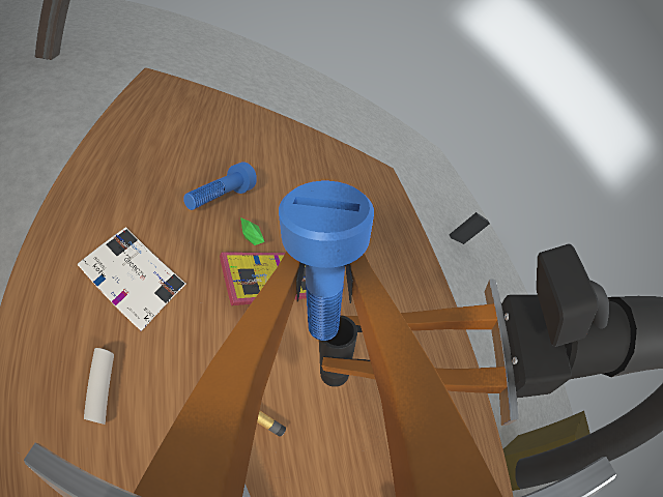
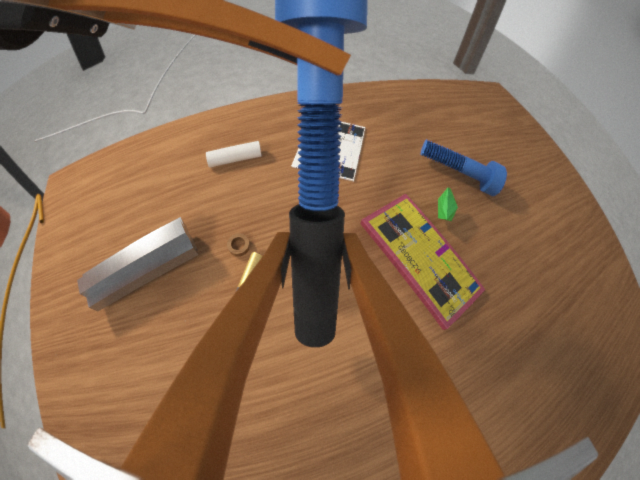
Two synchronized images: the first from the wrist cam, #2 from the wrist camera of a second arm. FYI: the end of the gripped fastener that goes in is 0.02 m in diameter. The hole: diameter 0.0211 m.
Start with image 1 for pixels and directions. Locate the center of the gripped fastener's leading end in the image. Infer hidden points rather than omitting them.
(323, 327)
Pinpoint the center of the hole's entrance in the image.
(338, 331)
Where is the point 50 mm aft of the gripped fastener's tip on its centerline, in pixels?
(324, 280)
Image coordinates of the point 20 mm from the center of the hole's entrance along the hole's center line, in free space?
(339, 315)
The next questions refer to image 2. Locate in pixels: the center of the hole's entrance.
(317, 211)
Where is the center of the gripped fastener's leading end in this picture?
(318, 202)
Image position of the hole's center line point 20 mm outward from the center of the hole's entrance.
(317, 169)
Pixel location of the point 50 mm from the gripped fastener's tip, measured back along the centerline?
(320, 97)
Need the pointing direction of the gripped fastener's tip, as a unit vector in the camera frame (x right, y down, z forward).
[-0.01, 0.85, 0.52]
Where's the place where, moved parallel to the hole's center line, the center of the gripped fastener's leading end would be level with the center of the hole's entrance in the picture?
(318, 203)
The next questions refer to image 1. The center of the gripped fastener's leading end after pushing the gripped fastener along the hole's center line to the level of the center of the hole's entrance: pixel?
(323, 328)
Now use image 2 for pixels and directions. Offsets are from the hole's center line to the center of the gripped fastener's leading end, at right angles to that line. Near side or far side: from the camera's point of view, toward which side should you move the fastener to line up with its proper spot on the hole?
Near side
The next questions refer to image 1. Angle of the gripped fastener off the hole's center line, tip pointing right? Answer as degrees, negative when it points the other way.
-1
